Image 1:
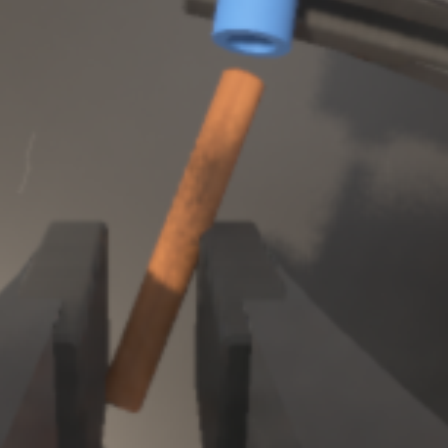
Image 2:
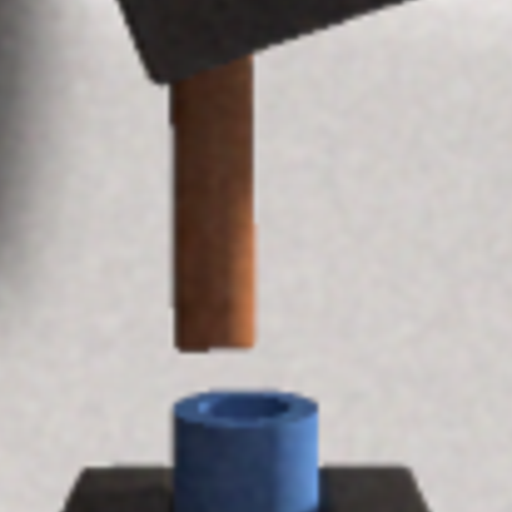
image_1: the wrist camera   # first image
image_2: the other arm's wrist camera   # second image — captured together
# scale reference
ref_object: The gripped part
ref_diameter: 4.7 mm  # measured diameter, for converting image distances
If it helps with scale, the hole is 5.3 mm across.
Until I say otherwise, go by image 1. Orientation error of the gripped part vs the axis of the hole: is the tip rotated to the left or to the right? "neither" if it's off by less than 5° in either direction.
right
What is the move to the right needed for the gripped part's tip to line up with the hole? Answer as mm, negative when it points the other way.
+0.1
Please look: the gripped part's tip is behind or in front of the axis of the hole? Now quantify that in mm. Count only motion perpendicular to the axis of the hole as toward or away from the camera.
behind, 1.7 mm
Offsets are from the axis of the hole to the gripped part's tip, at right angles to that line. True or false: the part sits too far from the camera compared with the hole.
True
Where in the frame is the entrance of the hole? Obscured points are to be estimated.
[251, 43]
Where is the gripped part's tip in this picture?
[245, 76]
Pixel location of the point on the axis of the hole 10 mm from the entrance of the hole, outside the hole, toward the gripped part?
[238, 133]
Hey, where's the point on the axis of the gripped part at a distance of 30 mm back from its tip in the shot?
[144, 339]
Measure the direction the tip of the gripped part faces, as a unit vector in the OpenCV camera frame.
[0.36, -0.93, -0.01]
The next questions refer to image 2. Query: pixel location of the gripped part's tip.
[214, 351]
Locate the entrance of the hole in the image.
[245, 407]
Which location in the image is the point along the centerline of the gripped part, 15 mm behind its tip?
[211, 88]
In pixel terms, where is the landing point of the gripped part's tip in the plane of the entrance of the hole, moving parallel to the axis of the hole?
[215, 407]
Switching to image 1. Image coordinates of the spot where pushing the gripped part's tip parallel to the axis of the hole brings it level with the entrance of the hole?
[249, 48]
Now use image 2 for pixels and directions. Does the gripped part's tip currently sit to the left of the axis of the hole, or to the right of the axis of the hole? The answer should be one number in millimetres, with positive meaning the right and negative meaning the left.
-1.7
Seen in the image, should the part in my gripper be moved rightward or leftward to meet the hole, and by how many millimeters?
Rightward, 1.7 mm
